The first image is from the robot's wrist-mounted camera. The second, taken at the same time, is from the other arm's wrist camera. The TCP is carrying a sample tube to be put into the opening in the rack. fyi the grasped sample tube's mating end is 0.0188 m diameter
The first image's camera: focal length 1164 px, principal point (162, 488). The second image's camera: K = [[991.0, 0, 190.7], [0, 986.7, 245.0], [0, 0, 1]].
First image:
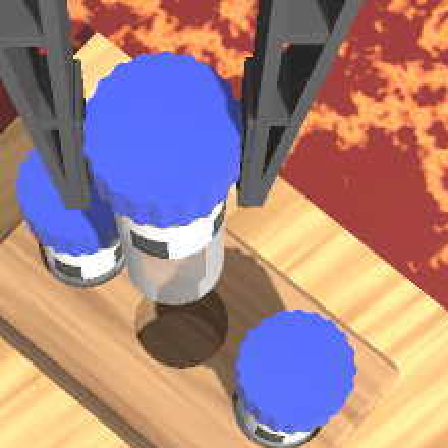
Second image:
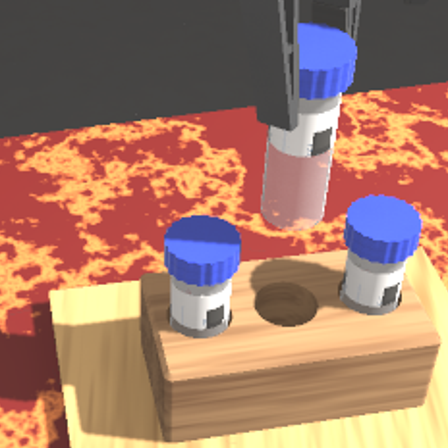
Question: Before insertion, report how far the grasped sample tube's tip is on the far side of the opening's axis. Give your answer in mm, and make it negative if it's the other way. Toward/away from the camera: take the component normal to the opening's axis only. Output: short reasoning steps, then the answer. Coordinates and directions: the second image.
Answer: The second image: tip at (292, 211), opening at (285, 303)
The first image: tip at (174, 259), opening at (181, 322)
Let g be the gap along the axis, d the offset away from the second image's camera, and s the offset to the right in the second image
s ≈ -1.5 mm
In the second image it looks 27.8 mm out along the axis: 0.73 g + 0.69 d = 27.8
In the first image it looks -2.1 mm across the axis (right is positive): 0.84 d + 0.54 s = -2.1
Solving: g = 39.5 mm, d = -1.5 mm
=> -1.5
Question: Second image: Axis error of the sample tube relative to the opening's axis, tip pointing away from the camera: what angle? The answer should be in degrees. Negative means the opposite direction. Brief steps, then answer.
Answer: Tip at (292, 211)
50 mm back along its center line: (308, 71)
If it were straight, that would be at (309, 66)
The difference has a component of 4.6 px closer to the camera
At about 1.9 px/mm, that's 4.6 / 1.9 = 2.4 mm
Its tail end leans asin(2.4 / 50) = 3° that way, so its tip points farther from the camera
=> 3
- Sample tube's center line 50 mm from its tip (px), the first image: (164, 151)
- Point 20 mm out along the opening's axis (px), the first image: (183, 294)
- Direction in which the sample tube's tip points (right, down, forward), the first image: [0.04, 0.13, 0.99]
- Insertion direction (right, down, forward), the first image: [0.00, 0.15, 0.99]
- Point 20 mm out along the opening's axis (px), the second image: (291, 258)
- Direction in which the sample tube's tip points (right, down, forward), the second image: [-0.02, 0.73, 0.69]
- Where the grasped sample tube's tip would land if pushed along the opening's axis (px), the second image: (280, 306)
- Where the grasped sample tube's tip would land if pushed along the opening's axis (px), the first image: (172, 320)
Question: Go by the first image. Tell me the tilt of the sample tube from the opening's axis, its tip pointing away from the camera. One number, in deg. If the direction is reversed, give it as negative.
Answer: 2
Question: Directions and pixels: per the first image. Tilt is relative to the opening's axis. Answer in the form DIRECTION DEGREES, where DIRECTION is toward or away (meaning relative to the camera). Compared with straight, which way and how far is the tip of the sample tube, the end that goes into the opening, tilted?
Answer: away 2
